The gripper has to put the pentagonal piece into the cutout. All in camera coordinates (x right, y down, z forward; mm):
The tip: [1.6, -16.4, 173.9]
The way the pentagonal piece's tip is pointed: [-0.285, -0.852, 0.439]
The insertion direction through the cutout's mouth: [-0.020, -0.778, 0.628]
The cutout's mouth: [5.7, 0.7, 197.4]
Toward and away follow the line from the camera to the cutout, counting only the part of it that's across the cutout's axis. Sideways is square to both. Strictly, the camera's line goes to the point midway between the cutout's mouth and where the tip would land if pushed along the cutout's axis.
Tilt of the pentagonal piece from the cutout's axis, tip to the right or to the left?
left

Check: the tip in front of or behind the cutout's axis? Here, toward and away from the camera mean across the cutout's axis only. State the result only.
in front

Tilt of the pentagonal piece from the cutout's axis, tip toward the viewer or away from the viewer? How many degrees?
12° toward

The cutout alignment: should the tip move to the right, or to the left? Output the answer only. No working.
right
